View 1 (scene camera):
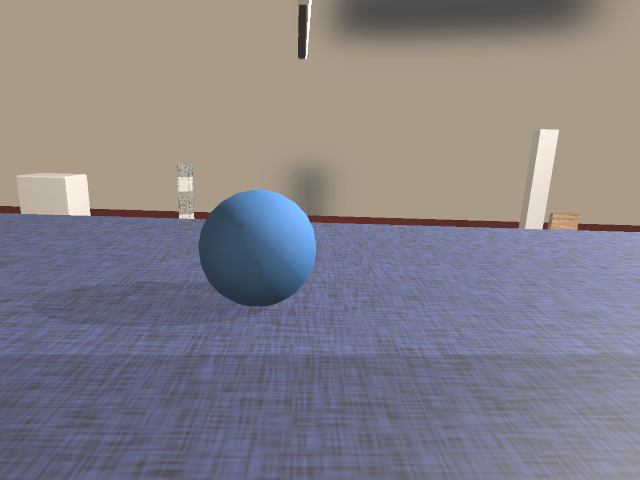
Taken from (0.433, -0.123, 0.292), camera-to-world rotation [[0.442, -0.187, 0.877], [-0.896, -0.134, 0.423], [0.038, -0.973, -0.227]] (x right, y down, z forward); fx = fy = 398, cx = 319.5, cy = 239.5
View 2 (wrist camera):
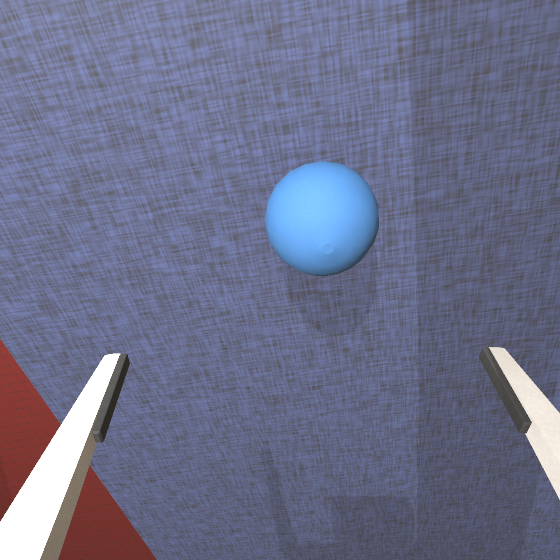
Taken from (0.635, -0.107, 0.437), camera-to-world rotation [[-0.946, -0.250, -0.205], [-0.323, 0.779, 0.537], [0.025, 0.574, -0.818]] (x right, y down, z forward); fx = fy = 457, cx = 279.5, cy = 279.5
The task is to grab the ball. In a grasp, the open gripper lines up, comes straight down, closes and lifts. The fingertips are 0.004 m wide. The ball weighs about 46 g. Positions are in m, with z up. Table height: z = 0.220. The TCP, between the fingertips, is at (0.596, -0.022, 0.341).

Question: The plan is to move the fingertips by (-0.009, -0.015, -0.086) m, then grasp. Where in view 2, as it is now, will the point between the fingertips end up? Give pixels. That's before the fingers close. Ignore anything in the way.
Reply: (323, 193)

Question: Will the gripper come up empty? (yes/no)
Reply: yes

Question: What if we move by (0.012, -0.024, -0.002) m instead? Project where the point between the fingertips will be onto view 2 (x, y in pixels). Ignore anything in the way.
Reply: (294, 275)

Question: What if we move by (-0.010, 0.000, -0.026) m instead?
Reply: (328, 307)

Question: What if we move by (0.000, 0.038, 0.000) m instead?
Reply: (265, 433)

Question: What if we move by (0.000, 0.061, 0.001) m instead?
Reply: (246, 474)

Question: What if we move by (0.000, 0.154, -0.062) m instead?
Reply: (205, 461)

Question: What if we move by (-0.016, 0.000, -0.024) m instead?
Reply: (345, 315)

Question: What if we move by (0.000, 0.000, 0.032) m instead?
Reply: (317, 452)

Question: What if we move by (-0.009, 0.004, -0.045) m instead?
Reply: (315, 284)
